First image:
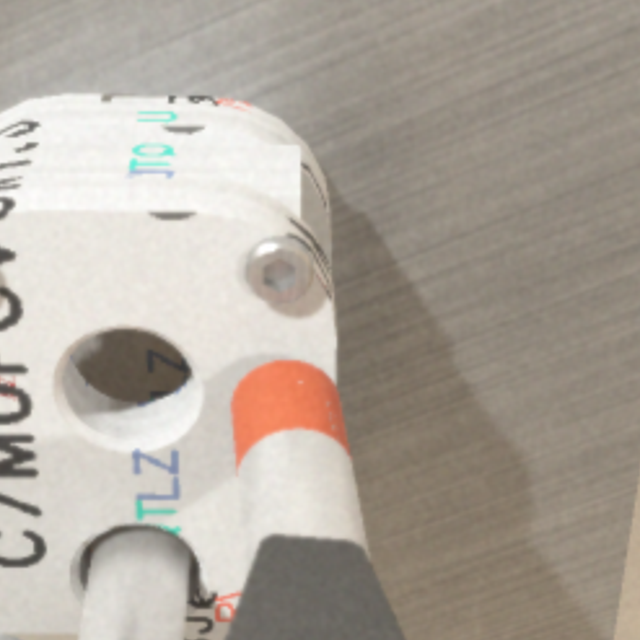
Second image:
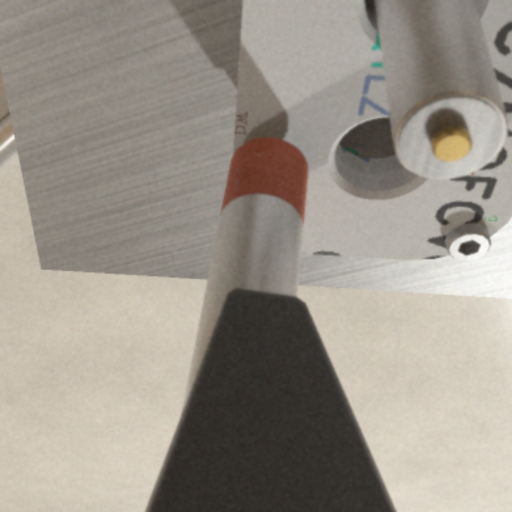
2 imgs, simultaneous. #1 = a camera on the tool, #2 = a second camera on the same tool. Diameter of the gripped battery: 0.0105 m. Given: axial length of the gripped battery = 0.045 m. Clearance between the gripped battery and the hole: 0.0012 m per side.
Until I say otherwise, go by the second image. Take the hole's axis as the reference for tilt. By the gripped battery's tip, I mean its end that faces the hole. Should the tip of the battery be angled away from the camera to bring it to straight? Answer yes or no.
no
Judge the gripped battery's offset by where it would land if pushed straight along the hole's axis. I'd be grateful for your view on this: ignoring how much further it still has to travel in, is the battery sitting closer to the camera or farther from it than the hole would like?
closer
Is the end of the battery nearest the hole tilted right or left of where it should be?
right
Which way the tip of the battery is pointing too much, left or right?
It points too much to the right.
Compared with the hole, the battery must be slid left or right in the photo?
Right
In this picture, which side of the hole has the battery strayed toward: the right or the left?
It has strayed toward the left.
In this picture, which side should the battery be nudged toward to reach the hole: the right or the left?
It should be nudged toward the right.
